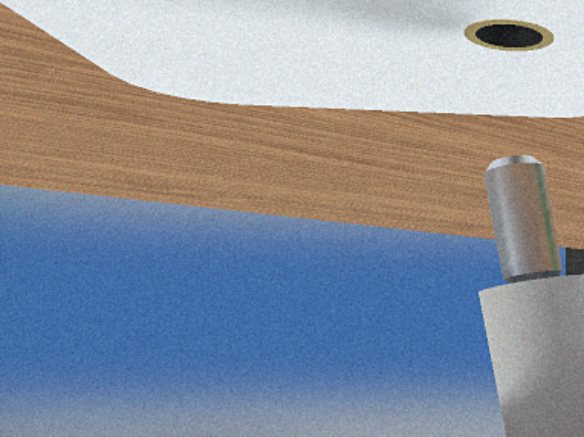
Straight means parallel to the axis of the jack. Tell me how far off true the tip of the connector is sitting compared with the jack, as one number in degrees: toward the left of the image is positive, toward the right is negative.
9°
